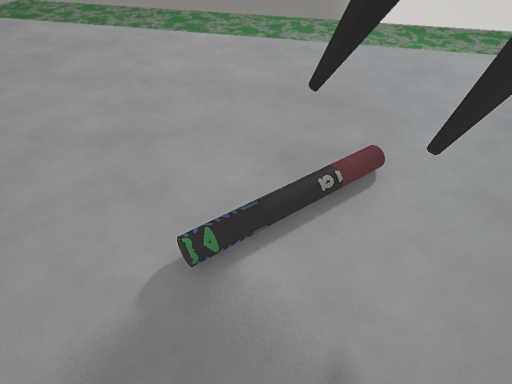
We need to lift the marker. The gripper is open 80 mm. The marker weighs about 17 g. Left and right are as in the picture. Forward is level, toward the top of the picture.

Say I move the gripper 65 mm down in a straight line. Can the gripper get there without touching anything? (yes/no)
no
